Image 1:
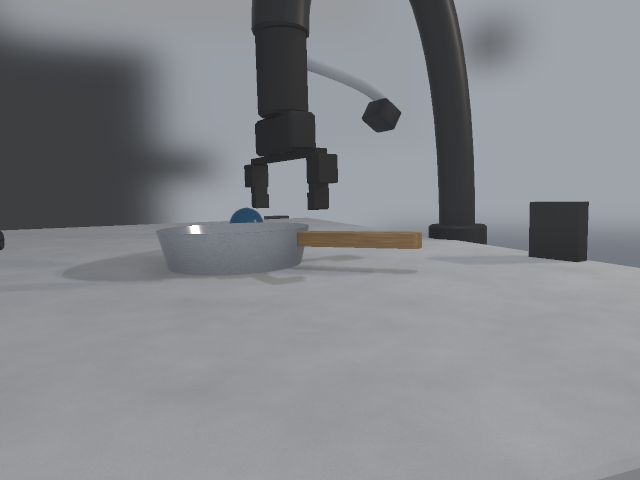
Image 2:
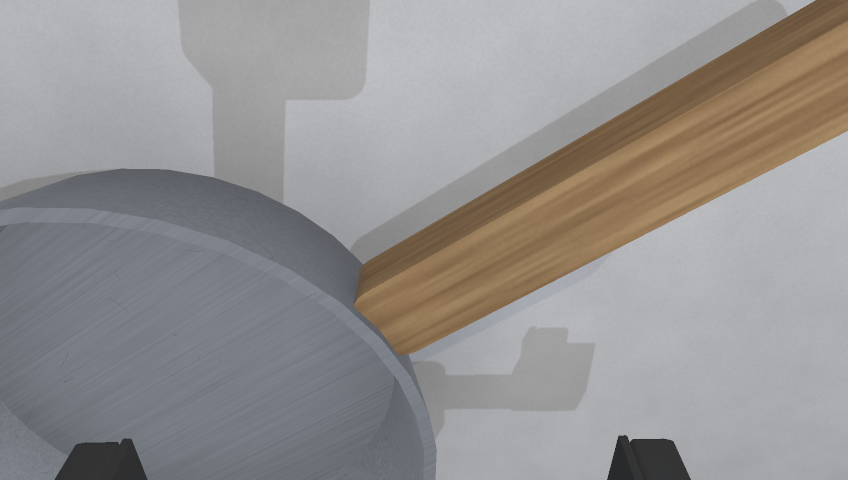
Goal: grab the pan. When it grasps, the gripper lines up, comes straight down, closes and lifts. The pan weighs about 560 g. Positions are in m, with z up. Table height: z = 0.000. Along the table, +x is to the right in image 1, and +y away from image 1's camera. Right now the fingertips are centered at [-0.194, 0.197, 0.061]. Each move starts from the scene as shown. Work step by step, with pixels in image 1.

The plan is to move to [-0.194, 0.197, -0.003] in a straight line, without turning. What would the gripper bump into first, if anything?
Path of the gripper's tip: [286, 208] to [288, 271]
Height above the table: 0.061 m to -0.003 m
After 0.058 m, a finger hits the pan at [257, 260].
Answer: The pan

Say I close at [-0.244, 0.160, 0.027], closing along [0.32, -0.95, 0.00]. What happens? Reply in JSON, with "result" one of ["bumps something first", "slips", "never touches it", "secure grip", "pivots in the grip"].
Open fingertips: [224, 242] and [240, 254]
Their height above the table: 0.027 m
Way in: clear.
The fingers overlap it by 0.014 m from their tips.
Width at the pads: 0.010 m
Once gripped, the pads press on it about 15° from head-on.
Weight: about 560 g
Center of mass: [242, 252], 0.074 m horizontally from the middle of where it's gripped
That's more twist than the pads can resist.
Answer: {"result": "pivots in the grip"}

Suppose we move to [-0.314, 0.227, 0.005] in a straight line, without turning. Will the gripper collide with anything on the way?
Path of the gripper's tip: [286, 208] to [179, 262]
Height above the table: 0.061 m to 0.005 m
After 0.060 m, a finger hits the pan at [260, 232].
Answer: Yes.

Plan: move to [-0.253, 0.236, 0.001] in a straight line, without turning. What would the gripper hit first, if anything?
Path of the gripper's tip: [286, 208] to [237, 263]
Height above the table: 0.061 m to 0.001 m
After 0.059 m, a finger hits the pan at [270, 234].
Answer: The pan
